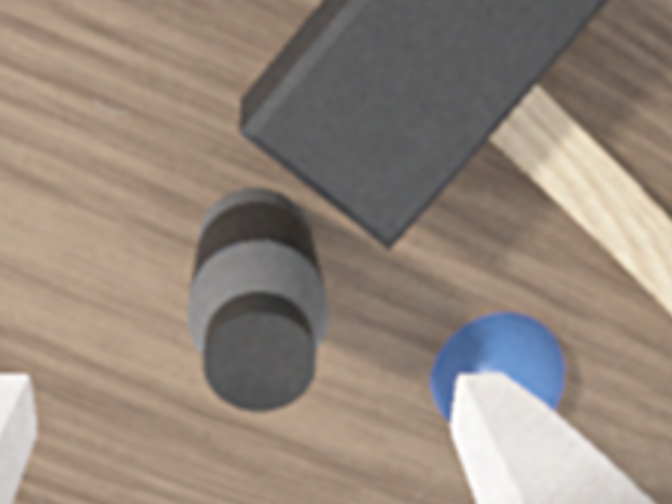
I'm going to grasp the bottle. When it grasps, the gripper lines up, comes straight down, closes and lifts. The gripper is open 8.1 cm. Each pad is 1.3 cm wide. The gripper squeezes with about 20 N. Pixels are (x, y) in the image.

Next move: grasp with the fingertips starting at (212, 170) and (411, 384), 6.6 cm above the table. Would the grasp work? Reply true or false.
false
